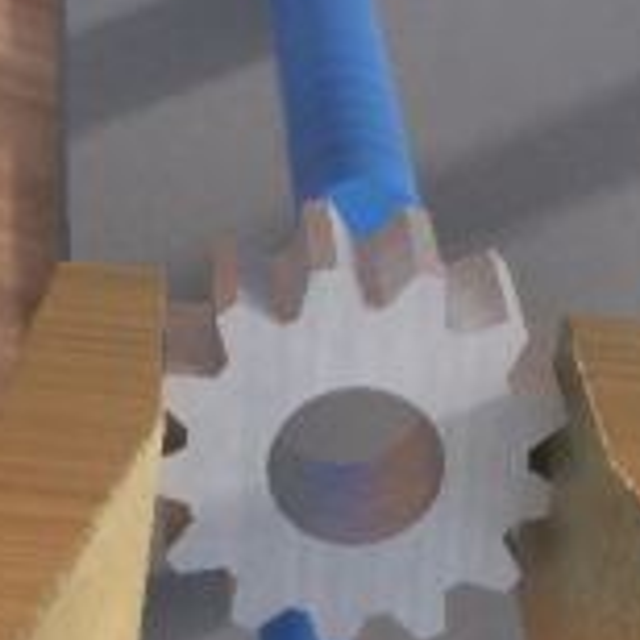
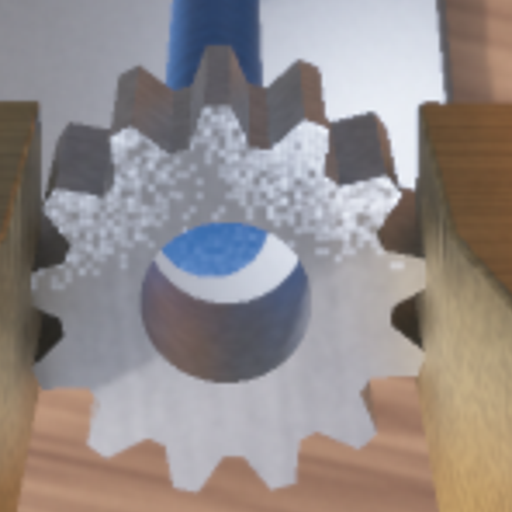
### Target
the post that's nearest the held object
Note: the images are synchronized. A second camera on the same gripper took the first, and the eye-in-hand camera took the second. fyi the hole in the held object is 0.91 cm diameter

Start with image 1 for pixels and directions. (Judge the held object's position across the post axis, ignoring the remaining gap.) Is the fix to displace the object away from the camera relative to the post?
No
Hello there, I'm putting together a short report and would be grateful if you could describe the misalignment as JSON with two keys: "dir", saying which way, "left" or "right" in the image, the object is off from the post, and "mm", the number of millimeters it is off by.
{"dir": "left", "mm": 2.2}
